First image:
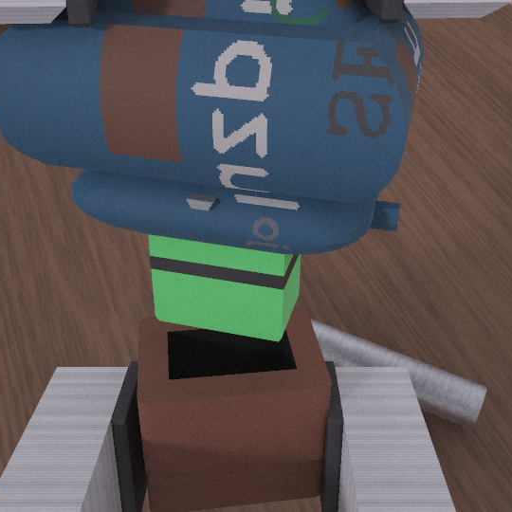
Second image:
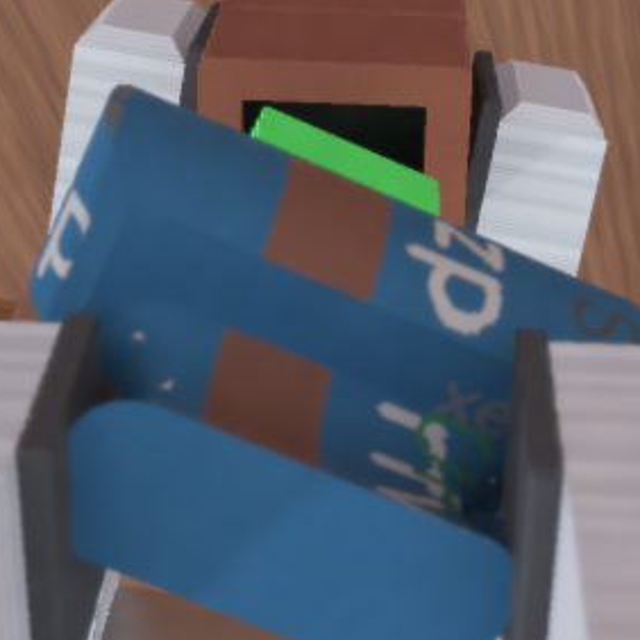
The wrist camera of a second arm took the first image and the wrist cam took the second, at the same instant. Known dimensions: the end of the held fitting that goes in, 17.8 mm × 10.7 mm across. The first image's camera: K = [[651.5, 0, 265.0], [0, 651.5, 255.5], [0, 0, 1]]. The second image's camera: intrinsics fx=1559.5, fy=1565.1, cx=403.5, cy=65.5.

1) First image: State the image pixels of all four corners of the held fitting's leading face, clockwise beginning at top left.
(185, 281), (295, 299), (278, 341), (159, 320)

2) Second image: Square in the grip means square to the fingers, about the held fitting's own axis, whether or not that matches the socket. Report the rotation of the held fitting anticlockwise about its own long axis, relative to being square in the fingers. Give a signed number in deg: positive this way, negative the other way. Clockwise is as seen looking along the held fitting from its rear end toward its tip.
-23

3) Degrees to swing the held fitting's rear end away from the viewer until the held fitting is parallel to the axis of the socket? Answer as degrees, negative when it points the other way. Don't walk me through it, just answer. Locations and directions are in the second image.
0

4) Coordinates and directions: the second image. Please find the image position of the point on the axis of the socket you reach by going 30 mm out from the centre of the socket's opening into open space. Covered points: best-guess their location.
(313, 309)

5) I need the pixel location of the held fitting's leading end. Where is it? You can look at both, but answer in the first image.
(229, 309)

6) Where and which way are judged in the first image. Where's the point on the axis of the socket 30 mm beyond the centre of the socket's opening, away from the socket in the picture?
(227, 159)

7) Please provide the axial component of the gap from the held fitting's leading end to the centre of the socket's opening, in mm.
7.3 mm

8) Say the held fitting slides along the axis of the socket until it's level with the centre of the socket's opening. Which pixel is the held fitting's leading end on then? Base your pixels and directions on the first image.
(229, 350)

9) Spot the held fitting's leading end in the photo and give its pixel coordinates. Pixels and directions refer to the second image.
(328, 187)

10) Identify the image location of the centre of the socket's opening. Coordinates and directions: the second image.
(333, 154)

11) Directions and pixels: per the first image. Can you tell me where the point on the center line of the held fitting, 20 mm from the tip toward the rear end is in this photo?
(227, 180)

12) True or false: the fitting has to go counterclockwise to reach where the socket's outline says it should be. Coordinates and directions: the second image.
True.

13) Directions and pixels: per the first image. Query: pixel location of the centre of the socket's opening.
(229, 349)

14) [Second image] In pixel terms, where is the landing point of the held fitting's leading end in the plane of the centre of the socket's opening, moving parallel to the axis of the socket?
(332, 155)
